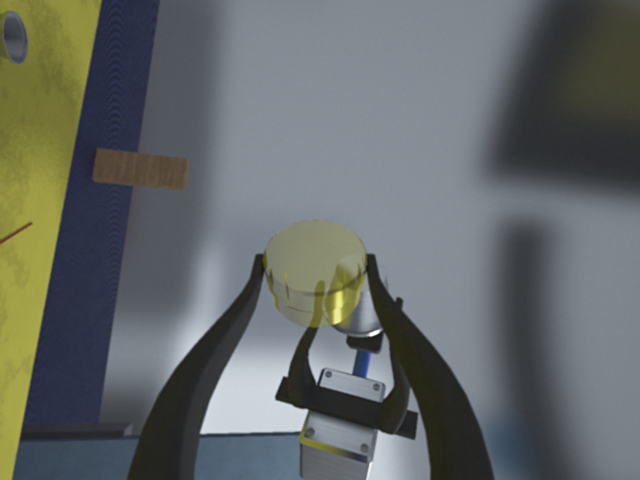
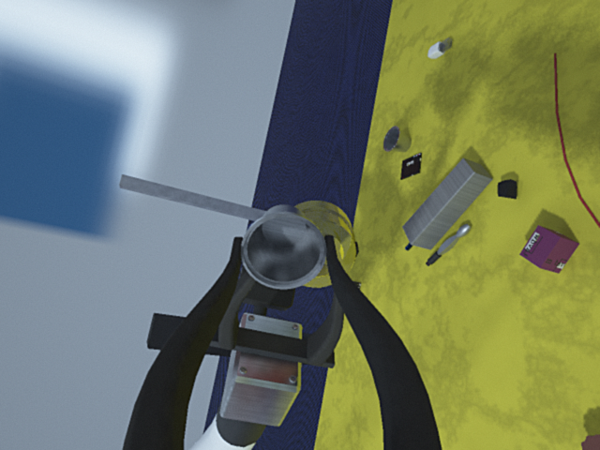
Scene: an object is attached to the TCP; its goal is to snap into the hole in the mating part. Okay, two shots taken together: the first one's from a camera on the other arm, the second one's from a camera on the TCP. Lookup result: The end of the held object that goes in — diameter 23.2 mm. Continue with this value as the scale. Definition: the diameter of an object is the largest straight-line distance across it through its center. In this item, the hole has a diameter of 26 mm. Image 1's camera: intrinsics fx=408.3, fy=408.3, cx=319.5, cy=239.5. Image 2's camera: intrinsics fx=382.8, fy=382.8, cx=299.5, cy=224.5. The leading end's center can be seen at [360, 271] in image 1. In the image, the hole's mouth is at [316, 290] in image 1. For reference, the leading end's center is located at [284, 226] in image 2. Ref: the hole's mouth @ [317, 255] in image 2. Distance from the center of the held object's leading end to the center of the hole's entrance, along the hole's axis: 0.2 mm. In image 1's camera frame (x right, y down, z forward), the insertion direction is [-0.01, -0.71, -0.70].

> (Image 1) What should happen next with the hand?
Shift the object 1.99 cm left and 1.21 cm towards the camera. Then guide it straight in.
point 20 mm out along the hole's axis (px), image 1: [316, 316]
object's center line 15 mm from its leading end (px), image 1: [358, 291]
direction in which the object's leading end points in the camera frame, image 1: [-0.01, -0.71, -0.70]
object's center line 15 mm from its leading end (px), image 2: [283, 240]
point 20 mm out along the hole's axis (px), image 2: [321, 276]
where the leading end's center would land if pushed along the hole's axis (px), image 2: [284, 226]
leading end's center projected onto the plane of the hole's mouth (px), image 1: [360, 271]
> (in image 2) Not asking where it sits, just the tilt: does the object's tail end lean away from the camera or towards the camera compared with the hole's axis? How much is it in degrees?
0 degrees
